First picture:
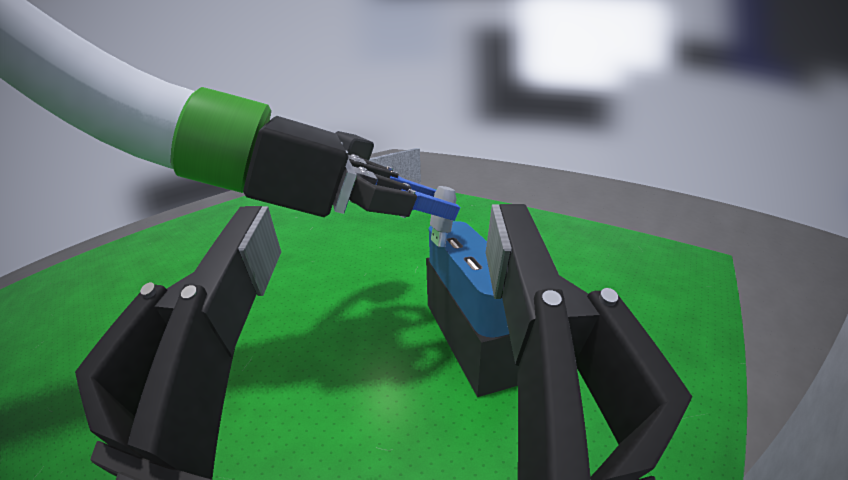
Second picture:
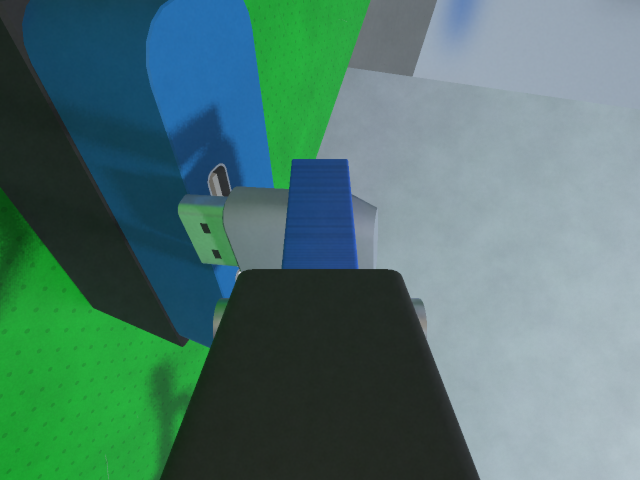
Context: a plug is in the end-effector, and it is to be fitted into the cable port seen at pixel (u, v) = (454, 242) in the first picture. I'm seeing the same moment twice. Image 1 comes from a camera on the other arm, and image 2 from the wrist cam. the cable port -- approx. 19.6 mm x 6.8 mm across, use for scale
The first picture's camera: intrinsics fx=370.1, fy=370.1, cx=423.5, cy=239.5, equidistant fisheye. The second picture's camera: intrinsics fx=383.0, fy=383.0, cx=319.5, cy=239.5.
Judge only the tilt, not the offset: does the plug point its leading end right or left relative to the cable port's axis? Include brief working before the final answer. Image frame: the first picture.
Leading end at (437, 243)
30 mm back along its center line: (444, 204)
If it were straight, that would be at (437, 205)
The difference has a component of 6.9 px right
At about 1.36 px/mm, that's 6.9 / 1.36 = 5.1 mm
Its back end leans asin(5.1 / 30) = 10° that way, so its leading end points left
Answer: Left
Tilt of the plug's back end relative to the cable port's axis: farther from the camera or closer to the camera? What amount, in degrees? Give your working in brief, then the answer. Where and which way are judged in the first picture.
If it were straight, the plug would be seen about 66° from end-on
It's seen about 74° from end-on
Its back end leans 74 - 66 = 8° farther from the camera, so its leading end points closer to the camera
Answer: 8 deg farther
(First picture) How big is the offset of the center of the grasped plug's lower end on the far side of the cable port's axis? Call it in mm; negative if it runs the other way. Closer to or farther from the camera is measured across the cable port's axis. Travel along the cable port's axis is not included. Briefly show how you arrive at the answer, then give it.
The first picture: leading end at (437, 243), cable port at (454, 242)
The second picture: leading end at (195, 230), cable port at (223, 200)
Let g be the gap along the axis, d the offset away from the first picture's camera, and s the offset to the right in the first picture
s ≈ -12.9 mm
In the first picture it looks -0.1 mm out along the axis: 0.92 g + 0.4 d + 0.01 s = -0.1
In the second picture it looks 8.6 mm across the axis (down is positive): -0.88 d - 0.47 s = 8.6
Solving: g = 1.3 mm, d = -2.9 mm
Answer: -2.9
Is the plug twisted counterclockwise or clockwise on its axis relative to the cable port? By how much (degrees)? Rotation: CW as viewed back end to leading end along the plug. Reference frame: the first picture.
1 deg counterclockwise
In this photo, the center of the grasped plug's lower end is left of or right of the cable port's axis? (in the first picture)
Left
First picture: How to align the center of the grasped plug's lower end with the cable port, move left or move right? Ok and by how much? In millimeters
12.9 mm right
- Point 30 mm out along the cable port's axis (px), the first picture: (454, 205)
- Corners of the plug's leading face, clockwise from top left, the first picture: (430, 239), (437, 239), (446, 247), (438, 246)
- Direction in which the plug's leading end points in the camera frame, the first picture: [-0.14, 0.95, 0.27]
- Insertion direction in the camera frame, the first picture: [0.03, 0.92, 0.39]
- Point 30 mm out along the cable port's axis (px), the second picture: (329, 230)
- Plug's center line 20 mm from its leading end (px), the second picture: (275, 236)
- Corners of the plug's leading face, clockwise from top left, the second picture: (187, 190), (212, 248), (202, 266), (174, 208)
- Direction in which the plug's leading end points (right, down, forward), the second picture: [-0.97, -0.08, 0.21]
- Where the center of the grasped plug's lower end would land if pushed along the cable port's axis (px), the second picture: (191, 229)
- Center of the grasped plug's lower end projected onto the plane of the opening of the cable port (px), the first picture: (437, 244)
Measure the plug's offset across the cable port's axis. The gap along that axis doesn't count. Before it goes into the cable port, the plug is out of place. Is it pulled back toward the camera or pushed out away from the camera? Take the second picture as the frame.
Pulled back
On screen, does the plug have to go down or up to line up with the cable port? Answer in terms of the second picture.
Up
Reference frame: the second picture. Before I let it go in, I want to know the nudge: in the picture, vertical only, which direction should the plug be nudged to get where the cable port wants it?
Up
